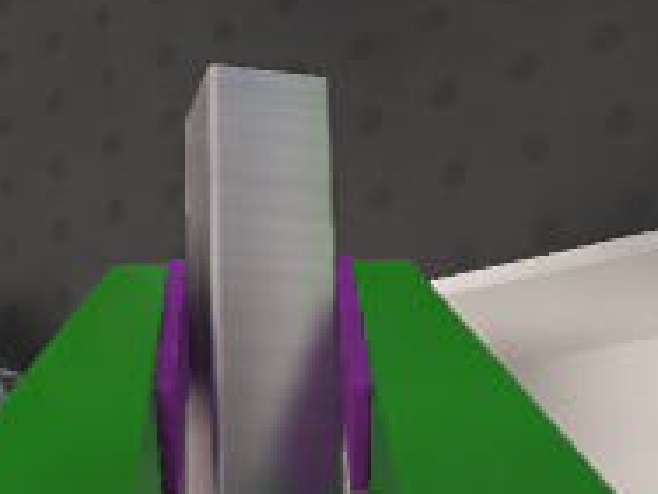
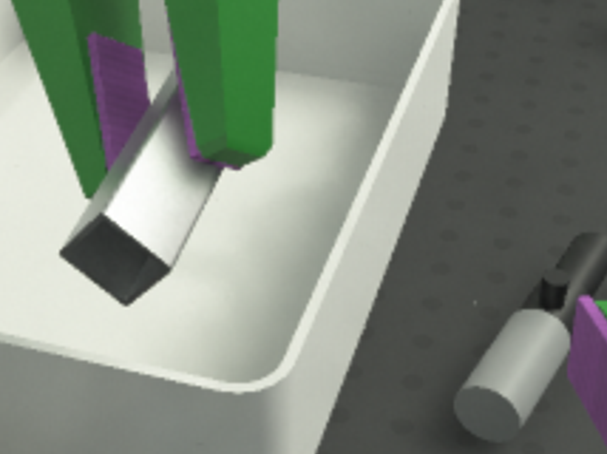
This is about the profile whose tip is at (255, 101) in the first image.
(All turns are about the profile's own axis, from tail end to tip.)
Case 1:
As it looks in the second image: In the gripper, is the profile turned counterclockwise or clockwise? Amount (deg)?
15° counterclockwise
